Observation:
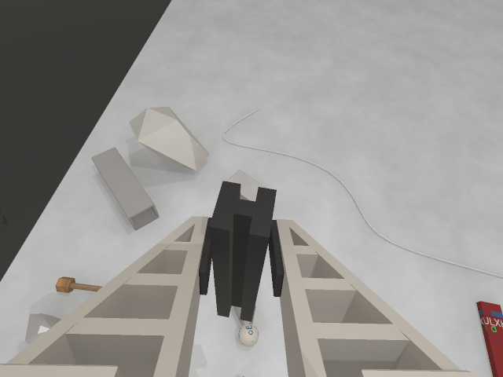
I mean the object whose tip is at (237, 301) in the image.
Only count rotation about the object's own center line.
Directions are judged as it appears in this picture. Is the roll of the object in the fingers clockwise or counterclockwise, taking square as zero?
clockwise

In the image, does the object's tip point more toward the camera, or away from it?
away

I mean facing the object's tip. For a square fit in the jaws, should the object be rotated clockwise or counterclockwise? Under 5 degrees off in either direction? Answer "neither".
clockwise
